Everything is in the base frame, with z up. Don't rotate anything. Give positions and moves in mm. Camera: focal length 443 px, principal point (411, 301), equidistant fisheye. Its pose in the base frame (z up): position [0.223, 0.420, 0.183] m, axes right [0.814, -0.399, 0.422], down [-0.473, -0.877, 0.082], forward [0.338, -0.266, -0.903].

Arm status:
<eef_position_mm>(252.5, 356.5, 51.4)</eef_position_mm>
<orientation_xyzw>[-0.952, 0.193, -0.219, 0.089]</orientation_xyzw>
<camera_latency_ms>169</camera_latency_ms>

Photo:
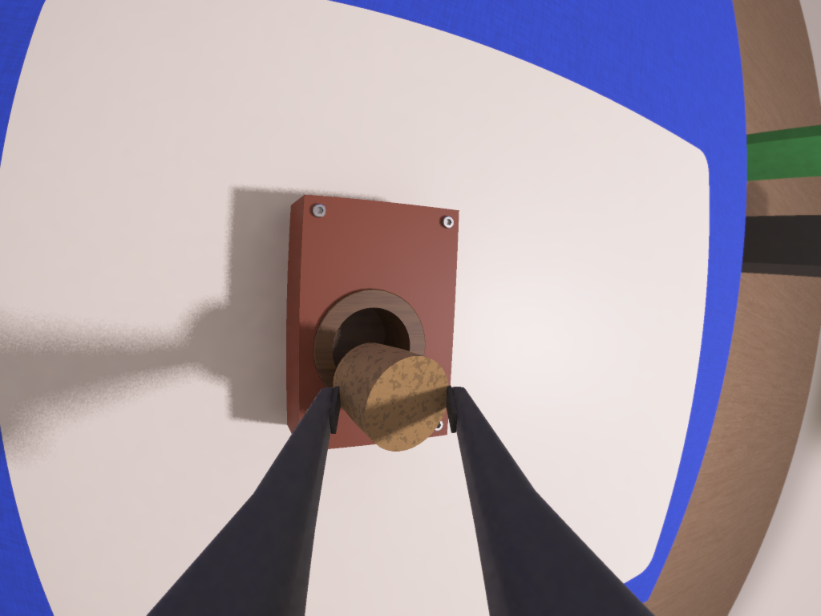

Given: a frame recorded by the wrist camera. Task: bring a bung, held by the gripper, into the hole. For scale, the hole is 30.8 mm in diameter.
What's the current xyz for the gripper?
(252.5, 356.5, 51.4)
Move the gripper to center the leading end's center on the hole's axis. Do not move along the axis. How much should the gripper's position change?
(8.2, 7.0, 0.0)
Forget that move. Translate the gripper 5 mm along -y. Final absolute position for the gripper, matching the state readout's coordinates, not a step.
(252.5, 351.5, 51.4)
